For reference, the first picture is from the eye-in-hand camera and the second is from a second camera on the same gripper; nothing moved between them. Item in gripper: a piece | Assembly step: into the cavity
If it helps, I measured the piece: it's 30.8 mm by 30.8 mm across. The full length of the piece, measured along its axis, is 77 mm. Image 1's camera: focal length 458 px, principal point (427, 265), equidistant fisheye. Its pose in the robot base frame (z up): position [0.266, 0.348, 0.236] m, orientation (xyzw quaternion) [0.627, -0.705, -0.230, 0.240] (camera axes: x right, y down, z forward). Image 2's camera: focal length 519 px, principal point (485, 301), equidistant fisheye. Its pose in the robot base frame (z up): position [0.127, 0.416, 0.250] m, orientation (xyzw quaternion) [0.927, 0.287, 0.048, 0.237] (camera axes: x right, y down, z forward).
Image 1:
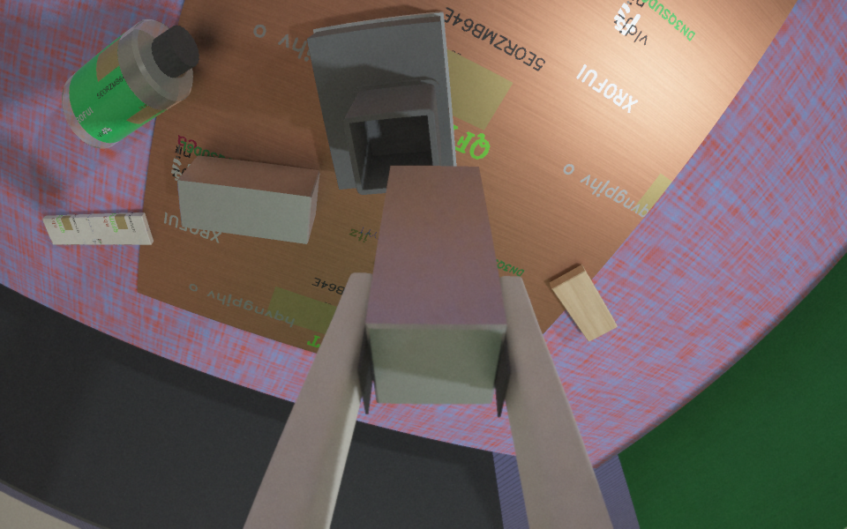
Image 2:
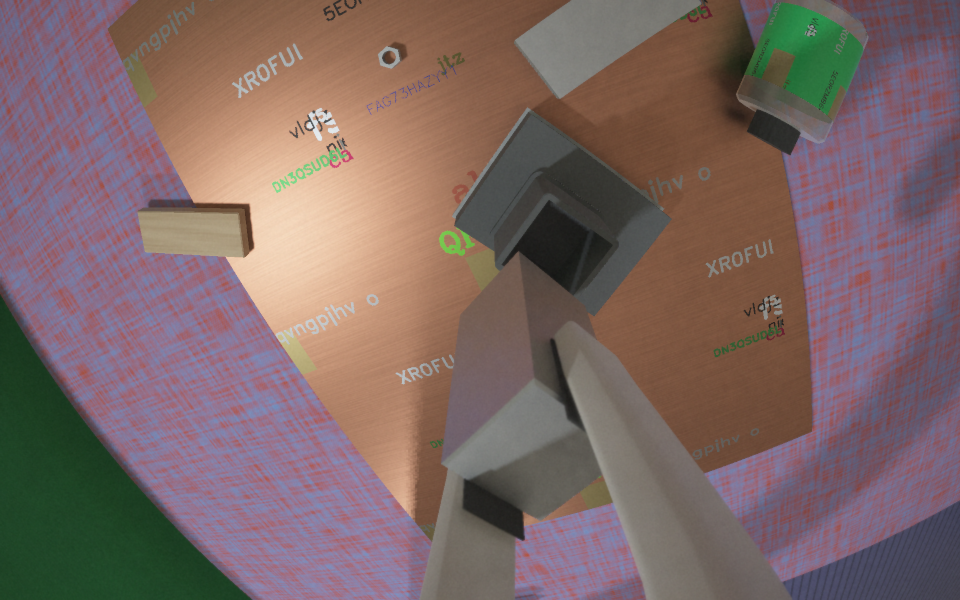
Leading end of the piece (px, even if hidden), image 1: (434, 202)
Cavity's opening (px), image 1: (393, 154)
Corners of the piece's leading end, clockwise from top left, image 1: (393, 166), (476, 167), (471, 235), (395, 234)
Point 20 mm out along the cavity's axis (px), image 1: (388, 176)
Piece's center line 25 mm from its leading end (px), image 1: (434, 242)
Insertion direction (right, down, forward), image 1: [0.03, -0.63, 0.77]
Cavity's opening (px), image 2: (557, 254)
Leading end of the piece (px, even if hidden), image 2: (522, 309)
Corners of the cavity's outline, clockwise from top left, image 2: (548, 199), (613, 244), (565, 305), (501, 264)
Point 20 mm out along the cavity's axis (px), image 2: (564, 272)
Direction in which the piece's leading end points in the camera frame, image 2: [0.02, -0.42, 0.91]
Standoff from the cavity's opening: 29.5 mm
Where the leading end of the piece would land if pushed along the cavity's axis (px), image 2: (517, 278)
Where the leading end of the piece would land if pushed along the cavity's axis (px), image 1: (435, 166)

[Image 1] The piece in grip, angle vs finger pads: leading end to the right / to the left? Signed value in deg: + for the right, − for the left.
-1

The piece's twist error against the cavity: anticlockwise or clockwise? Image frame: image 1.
The twist error is clockwise.

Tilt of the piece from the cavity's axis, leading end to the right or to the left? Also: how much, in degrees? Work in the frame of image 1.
1 deg left

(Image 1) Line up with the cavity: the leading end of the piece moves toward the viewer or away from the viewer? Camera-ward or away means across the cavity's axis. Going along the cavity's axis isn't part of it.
Toward

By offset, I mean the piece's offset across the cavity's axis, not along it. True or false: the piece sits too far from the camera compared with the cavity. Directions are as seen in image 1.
True
